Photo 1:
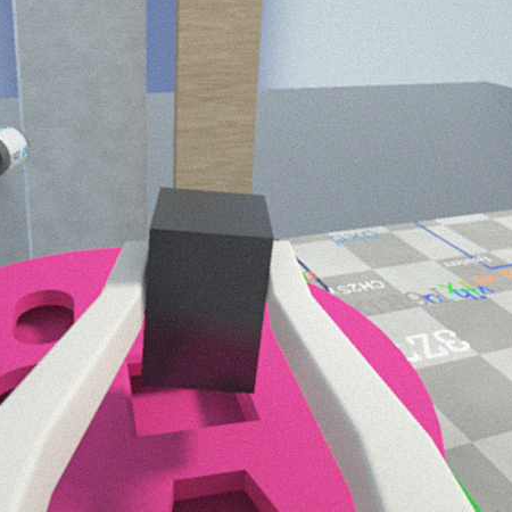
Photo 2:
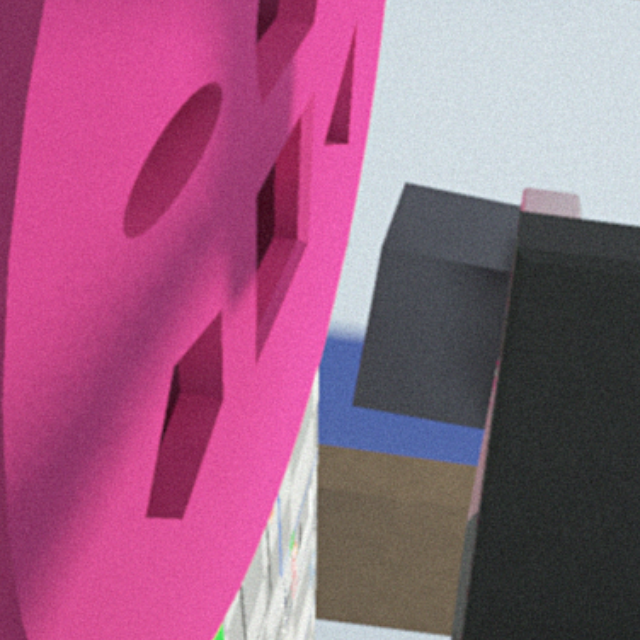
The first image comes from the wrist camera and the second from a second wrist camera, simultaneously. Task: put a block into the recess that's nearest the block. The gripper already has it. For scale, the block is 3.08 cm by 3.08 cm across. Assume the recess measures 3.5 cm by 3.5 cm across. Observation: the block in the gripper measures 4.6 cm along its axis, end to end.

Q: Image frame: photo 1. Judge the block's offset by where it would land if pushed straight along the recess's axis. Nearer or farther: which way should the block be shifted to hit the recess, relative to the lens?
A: Farther
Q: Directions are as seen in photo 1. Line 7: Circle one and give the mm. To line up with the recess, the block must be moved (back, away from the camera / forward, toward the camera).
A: Back, away from the camera, 12.9 mm
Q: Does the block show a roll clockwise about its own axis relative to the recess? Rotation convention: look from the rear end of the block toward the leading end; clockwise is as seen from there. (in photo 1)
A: yes
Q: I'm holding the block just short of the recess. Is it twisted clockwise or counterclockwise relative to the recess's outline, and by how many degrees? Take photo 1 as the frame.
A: Clockwise, 13 degrees.
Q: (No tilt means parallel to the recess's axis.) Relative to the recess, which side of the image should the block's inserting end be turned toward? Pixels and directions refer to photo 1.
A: Right
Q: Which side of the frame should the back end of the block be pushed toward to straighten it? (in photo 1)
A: Left
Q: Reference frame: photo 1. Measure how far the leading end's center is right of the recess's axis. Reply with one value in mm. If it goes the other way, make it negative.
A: 3.8
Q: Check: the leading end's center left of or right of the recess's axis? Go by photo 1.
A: right
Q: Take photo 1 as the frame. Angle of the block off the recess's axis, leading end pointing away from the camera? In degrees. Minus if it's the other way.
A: -1
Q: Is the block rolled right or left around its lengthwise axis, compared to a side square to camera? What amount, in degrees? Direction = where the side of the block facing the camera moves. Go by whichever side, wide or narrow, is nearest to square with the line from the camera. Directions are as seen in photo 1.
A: right, 2 degrees
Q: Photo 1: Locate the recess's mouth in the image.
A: (185, 385)
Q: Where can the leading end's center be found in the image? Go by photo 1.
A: (198, 355)
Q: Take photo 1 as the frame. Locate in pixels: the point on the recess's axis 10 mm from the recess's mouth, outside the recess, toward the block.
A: (186, 359)
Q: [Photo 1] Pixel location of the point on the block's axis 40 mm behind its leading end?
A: (210, 230)
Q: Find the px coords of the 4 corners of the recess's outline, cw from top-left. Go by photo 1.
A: (126, 359), (225, 348), (252, 416), (137, 431)
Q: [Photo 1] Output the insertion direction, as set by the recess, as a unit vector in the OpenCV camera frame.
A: [-0.04, 0.95, 0.32]
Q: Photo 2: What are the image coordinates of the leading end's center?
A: (379, 287)
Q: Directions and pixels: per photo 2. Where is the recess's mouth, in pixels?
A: (286, 222)
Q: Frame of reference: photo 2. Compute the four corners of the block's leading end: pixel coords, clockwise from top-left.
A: (405, 181), (378, 319), (351, 406), (381, 246)
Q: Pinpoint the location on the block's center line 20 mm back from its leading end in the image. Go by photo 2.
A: (486, 308)
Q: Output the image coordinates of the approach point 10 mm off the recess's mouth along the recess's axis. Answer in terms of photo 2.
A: (337, 231)
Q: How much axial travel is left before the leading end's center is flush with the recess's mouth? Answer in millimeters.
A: 20.8 mm
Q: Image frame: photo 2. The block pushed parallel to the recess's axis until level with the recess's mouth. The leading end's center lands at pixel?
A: (266, 270)
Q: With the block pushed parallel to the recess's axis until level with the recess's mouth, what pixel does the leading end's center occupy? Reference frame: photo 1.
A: (197, 413)
